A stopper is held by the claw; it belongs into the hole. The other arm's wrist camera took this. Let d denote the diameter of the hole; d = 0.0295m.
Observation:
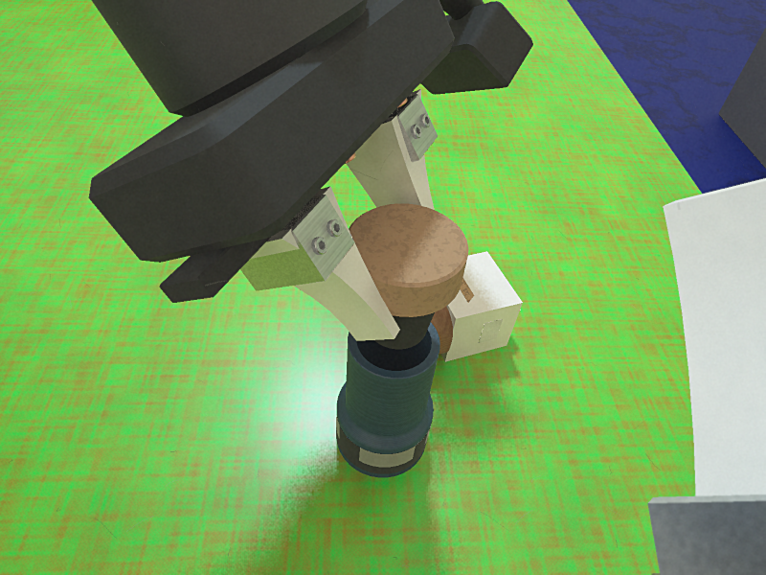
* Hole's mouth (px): (394, 339)
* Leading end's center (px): (396, 324)
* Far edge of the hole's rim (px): (397, 311)
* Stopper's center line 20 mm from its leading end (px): (401, 288)
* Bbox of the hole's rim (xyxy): [356, 311, 431, 370]
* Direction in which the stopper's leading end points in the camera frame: [-0.06, 0.69, 0.72]
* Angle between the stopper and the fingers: 34°
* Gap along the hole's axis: 0.009 m
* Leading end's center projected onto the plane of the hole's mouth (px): (394, 339)

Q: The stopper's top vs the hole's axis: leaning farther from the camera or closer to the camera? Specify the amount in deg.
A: 0°

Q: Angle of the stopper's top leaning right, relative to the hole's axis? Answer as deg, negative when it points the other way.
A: 0
